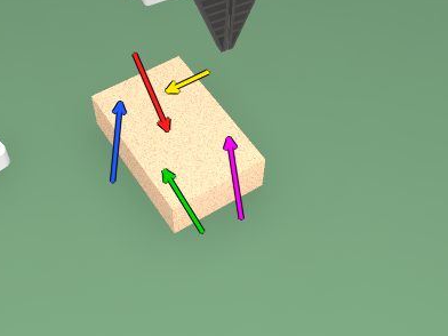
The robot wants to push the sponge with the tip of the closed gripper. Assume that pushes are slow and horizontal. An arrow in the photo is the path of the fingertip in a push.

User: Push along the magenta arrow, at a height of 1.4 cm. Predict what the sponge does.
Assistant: It slides, and turns counterclockwise by about 20° (seen from above).

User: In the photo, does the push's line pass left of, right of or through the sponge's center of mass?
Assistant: Right of it

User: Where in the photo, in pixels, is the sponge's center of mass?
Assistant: (176, 140)

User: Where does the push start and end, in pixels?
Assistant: From (241, 218) to (229, 138)
